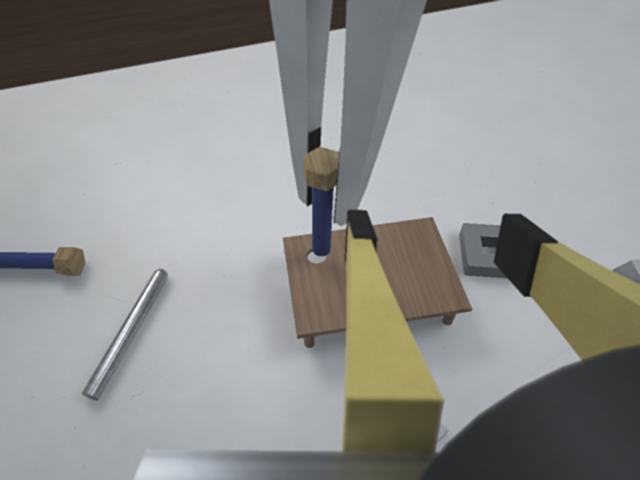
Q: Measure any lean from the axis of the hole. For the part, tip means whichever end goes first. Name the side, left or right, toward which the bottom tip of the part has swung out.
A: left

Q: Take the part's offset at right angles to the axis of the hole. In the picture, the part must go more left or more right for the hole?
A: More left

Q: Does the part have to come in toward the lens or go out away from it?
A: out

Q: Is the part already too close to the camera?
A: Yes

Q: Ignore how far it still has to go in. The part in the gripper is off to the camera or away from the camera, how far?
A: To the camera, 2.2 mm.
